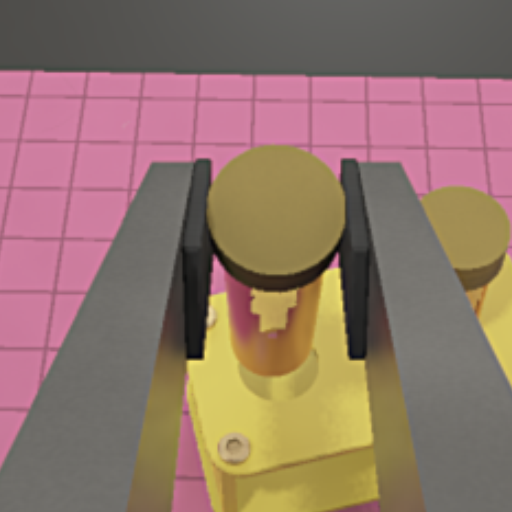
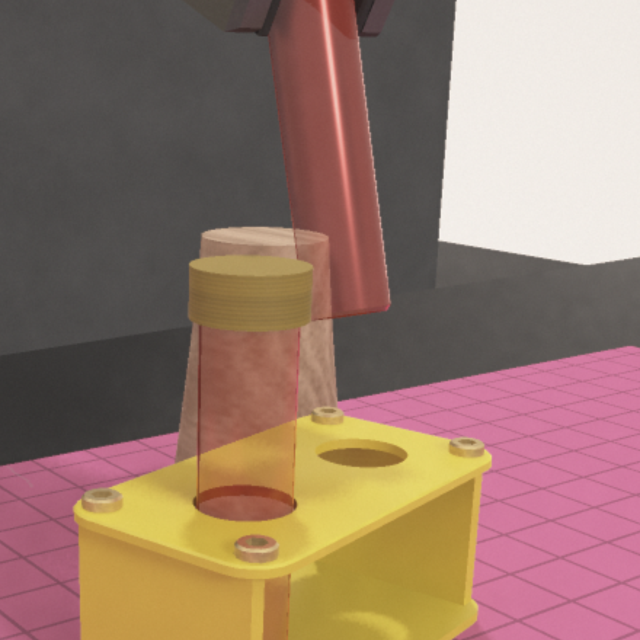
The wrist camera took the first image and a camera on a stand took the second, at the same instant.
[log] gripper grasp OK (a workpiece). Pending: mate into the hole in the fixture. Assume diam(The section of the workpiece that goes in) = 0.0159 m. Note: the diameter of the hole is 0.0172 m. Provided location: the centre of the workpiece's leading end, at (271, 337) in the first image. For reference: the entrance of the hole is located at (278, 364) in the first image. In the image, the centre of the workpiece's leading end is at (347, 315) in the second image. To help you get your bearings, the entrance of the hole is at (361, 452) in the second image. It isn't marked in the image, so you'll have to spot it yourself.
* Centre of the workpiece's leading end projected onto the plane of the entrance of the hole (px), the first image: (271, 394)
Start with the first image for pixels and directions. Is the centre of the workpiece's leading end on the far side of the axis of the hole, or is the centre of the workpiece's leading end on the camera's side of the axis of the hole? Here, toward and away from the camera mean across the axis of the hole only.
Camera's side
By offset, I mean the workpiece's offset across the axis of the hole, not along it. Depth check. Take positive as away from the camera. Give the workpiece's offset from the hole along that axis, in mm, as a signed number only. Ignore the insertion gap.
-7
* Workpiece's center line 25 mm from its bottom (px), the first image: (273, 300)
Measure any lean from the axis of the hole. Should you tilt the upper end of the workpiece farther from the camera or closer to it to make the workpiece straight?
farther
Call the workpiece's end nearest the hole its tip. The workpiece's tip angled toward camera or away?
away
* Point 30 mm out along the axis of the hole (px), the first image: (279, 290)
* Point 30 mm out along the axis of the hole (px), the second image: (370, 291)
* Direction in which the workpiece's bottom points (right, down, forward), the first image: [-0.01, 0.38, 0.92]
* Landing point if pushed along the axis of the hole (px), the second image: (341, 441)
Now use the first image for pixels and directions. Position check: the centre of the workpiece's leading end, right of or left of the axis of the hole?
Left
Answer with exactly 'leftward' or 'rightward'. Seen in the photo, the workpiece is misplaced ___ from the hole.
leftward
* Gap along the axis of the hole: 24 mm
